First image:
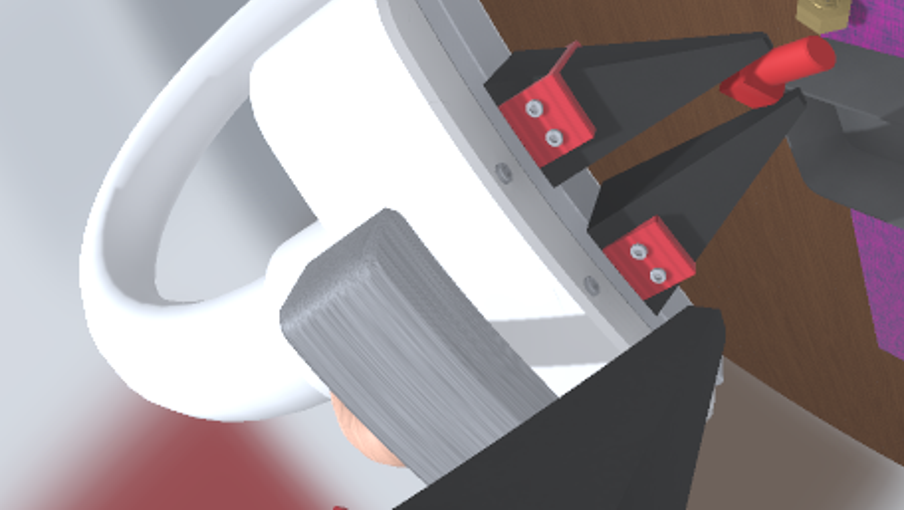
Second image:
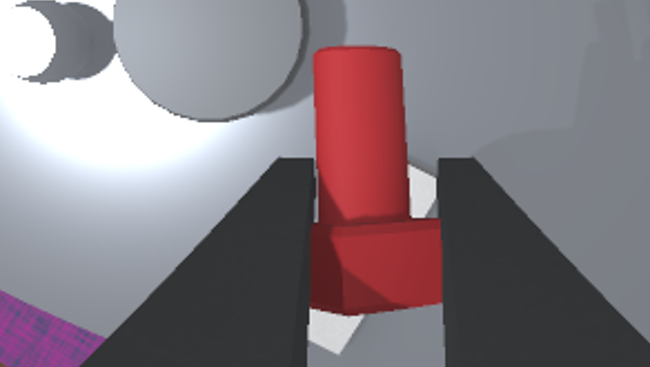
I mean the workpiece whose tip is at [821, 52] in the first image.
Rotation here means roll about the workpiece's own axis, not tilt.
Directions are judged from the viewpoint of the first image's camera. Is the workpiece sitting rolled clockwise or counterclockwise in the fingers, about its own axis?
counterclockwise
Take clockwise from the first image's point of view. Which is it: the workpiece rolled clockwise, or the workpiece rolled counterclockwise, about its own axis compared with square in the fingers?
counterclockwise
